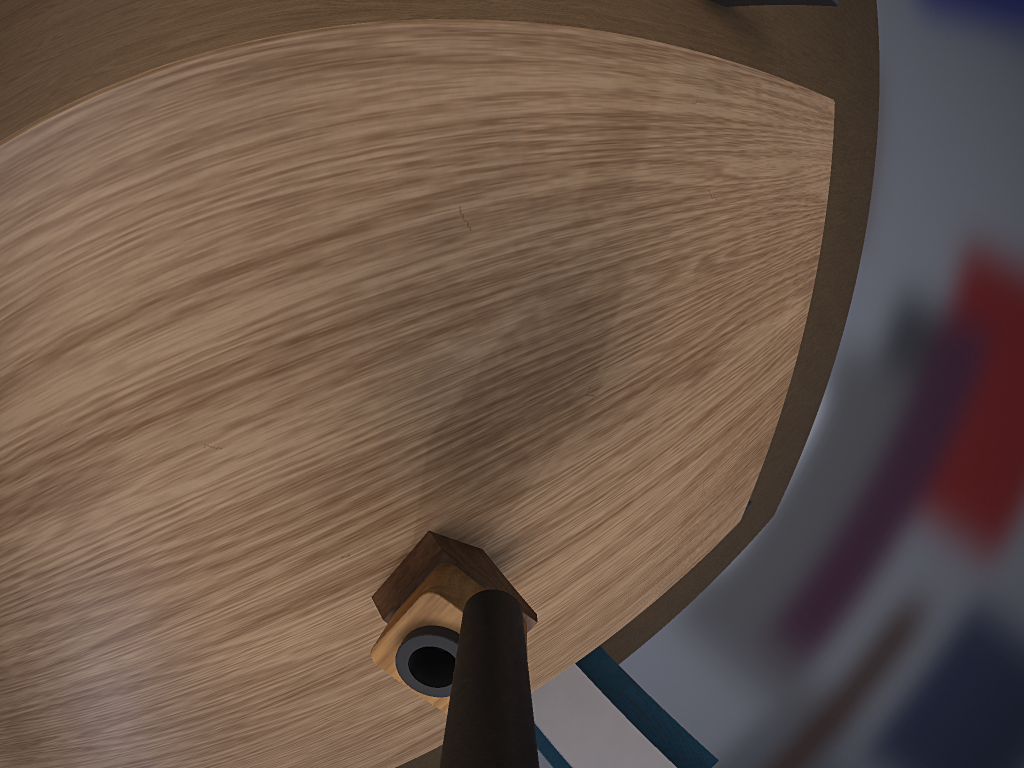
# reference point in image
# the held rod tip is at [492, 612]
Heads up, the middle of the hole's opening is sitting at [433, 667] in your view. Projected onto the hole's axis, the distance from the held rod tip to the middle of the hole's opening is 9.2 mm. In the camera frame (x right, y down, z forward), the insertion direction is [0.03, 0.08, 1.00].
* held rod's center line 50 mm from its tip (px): [490, 712]
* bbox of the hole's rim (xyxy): [408, 646, 459, 687]
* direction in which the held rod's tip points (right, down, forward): [-0.02, 0.02, 1.00]
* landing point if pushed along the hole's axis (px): [494, 601]
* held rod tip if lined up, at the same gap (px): [429, 680]
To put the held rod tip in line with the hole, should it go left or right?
left
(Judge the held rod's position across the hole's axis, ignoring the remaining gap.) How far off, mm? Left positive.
-14.7 mm
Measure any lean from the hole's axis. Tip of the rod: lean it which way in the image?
Right
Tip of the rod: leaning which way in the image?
Left
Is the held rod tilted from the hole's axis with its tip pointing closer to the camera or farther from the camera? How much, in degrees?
closer, 3 deg
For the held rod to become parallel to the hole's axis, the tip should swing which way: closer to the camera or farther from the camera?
farther
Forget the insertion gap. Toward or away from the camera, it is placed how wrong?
Too much toward the camera
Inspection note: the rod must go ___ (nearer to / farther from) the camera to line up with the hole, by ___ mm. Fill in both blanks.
Farther from, 34.2 mm
